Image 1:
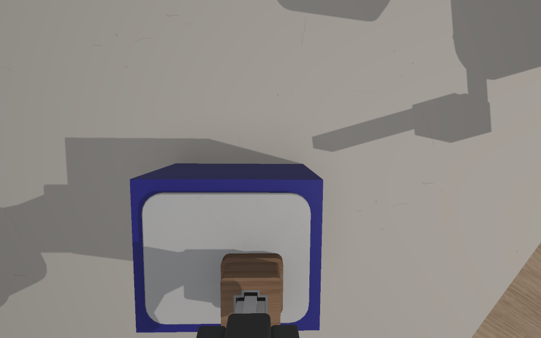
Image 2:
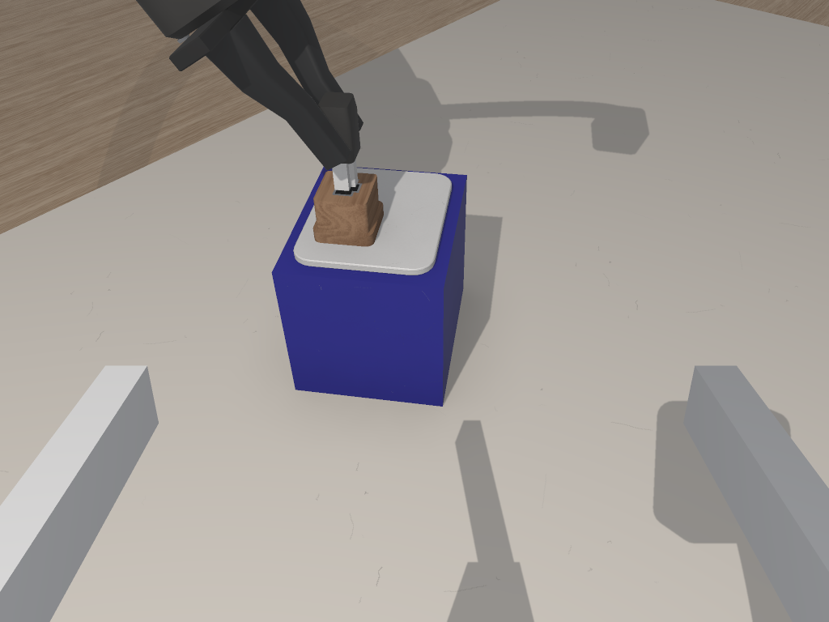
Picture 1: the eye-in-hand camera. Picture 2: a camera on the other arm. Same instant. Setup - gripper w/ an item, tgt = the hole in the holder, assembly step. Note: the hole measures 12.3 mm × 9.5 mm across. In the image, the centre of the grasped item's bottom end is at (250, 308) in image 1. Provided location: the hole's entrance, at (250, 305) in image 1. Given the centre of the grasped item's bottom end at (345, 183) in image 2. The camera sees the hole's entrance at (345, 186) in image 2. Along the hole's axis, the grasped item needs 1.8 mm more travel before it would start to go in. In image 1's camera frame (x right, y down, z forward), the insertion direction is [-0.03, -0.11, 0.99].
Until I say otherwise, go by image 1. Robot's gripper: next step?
It's lined up and straight, so guide it straight in.
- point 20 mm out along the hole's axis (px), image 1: (248, 335)
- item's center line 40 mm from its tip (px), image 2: (336, 101)
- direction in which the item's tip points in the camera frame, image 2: [0.02, 0.74, 0.67]
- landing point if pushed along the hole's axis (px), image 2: (345, 187)
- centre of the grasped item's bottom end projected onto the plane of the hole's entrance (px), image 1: (251, 306)
